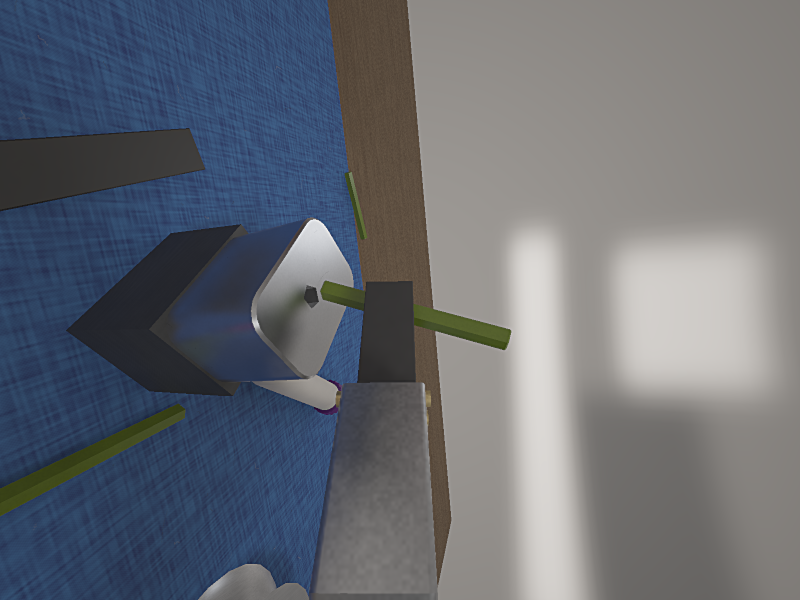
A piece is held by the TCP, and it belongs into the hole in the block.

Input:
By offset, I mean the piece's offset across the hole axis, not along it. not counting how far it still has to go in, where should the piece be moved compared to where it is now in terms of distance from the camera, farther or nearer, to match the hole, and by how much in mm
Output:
nearer, 3.6 mm
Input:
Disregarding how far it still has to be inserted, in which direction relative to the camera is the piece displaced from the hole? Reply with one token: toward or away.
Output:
away
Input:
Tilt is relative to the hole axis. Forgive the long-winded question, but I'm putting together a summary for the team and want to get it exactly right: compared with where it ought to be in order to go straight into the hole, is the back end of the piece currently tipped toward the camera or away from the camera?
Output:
Away
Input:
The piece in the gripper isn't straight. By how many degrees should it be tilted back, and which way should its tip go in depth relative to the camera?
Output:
8°, tip away from the camera
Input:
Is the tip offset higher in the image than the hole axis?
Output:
yes
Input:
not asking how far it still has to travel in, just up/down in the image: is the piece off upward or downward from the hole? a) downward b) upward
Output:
b
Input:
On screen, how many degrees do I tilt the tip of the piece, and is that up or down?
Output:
22°, down
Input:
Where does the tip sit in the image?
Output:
(324, 289)
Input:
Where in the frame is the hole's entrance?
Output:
(311, 296)
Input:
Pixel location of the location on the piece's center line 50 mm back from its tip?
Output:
(432, 318)
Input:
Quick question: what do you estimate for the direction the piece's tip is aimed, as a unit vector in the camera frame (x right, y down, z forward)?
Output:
[-0.94, -0.25, 0.22]
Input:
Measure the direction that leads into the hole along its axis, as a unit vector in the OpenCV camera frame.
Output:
[-0.91, 0.12, 0.39]
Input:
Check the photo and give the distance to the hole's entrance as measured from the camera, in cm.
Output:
16.1 cm
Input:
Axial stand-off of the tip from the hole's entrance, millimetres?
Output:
4.8 mm
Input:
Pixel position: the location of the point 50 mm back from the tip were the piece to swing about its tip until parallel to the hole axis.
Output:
(430, 272)
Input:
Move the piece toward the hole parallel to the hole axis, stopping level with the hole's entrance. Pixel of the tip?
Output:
(315, 290)
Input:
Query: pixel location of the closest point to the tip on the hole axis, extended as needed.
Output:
(320, 294)
